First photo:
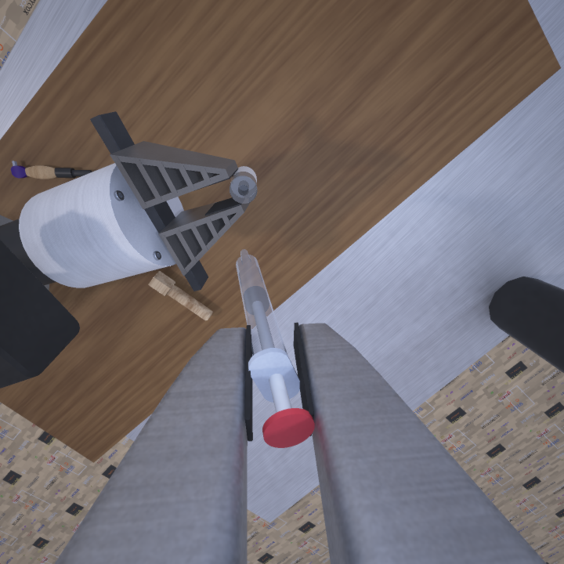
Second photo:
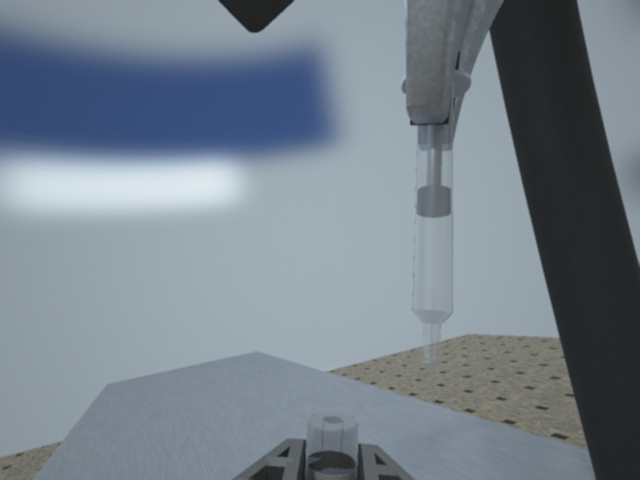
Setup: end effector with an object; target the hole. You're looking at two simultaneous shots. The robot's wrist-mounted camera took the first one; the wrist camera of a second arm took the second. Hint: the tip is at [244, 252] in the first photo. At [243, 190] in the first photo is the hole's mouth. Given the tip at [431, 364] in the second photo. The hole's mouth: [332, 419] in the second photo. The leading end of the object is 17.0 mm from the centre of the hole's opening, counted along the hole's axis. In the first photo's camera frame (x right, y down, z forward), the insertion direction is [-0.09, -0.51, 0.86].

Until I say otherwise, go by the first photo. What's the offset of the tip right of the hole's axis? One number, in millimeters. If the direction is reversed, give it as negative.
+2.4
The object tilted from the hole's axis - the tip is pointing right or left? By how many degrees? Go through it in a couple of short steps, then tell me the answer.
Tip at [244, 252]
50 mm back along its center line: [260, 316]
If it were straight, that would be at [240, 317]
The difference has a component of 19.7 px right
At about 3.07 px/mm, that's 19.7 / 3.07 = 6.4 mm
Its tail end leans asin(6.4 / 50) = 7° that way, so its tip points left
Answer: left, 7 degrees
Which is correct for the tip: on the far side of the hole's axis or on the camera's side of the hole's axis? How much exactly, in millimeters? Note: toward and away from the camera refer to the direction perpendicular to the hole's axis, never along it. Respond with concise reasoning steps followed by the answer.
The first photo: tip at [244, 252], hole at [243, 190]
The second photo: tip at [431, 364], hole at [332, 419]
Let g be the gap along the axis, d the offset away from the first photo's camera, and s the offset to the right in the first photo
s ≈ 2.4 mm
In the first photo it looks 27.5 mm out along the axis: 0.25 g + 0.97 d - 0.03 s = 27.5
In the second photo it looks 13.1 mm out along the axis: 0.94 g - 0.15 d + 0.29 s = 13.1
Solving: g = 17.0 mm, d = 24.0 mm
Answer: far side, 24.0 mm
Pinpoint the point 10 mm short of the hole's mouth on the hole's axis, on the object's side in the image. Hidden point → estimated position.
[242, 196]
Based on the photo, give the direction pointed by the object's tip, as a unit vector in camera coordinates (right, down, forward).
[-0.21, -0.50, 0.84]
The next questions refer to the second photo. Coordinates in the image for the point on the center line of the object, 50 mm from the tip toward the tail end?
[434, 168]
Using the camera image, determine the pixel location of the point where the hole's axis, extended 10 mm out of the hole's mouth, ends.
[334, 379]
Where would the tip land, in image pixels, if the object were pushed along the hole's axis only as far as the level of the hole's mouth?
[431, 440]
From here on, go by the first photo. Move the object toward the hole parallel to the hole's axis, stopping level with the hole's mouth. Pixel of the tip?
[244, 238]
